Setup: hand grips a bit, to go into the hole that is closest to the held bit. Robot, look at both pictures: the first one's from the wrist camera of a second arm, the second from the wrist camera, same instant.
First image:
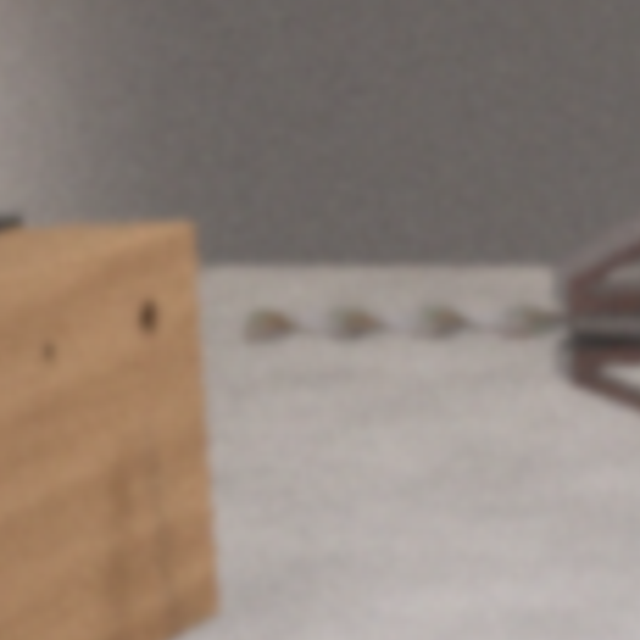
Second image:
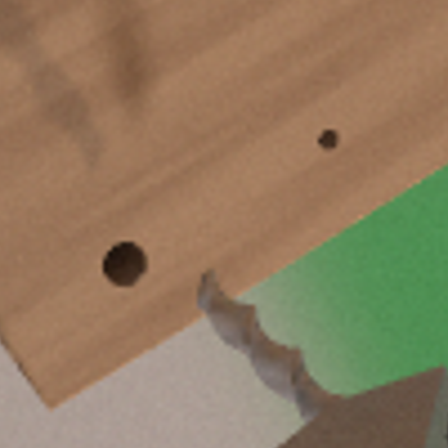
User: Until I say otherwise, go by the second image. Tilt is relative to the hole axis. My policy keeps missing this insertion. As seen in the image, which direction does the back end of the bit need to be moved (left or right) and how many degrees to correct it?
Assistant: Right, 2 degrees
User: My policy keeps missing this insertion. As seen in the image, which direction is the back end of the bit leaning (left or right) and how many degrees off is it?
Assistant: Left, 2 degrees
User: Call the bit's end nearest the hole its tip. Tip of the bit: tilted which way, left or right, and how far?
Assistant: 2° to the right
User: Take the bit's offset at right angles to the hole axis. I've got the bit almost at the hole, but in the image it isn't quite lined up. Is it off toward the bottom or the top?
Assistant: top
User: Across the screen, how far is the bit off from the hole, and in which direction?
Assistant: 2.4 mm to the right
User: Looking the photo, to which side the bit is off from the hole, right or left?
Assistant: Right
